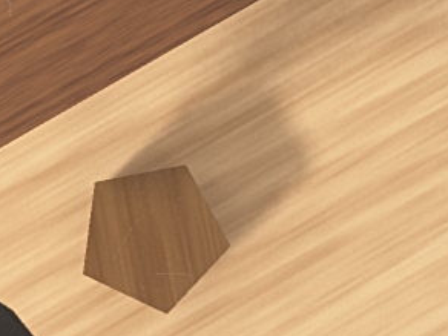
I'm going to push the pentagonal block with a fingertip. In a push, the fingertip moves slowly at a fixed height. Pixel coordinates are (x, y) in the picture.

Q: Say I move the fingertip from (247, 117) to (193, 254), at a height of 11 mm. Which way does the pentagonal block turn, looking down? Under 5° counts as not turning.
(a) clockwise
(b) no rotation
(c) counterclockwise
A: a
